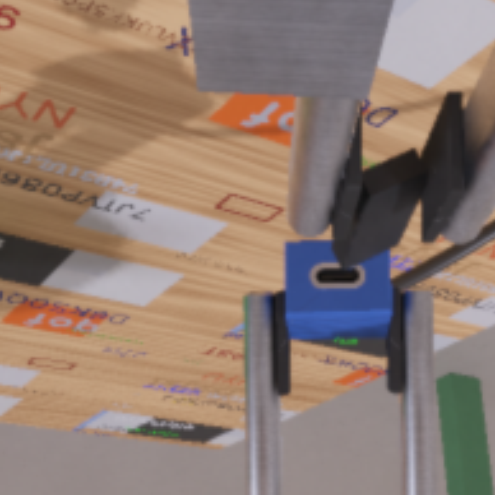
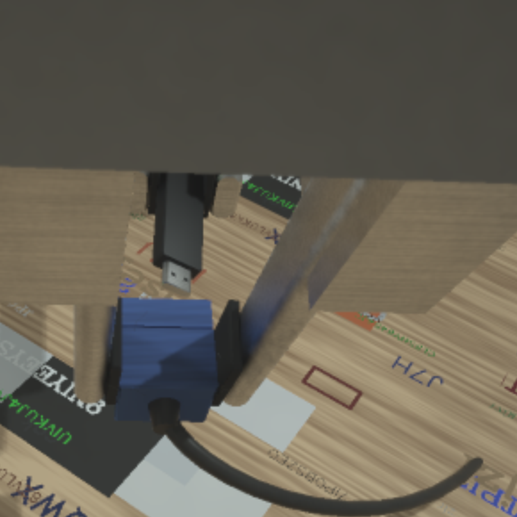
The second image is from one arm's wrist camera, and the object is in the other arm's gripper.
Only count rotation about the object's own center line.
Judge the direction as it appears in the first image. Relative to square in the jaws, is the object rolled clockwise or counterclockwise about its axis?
counterclockwise

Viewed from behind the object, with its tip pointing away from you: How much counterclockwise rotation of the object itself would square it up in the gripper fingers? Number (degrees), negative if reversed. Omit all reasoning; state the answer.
-28
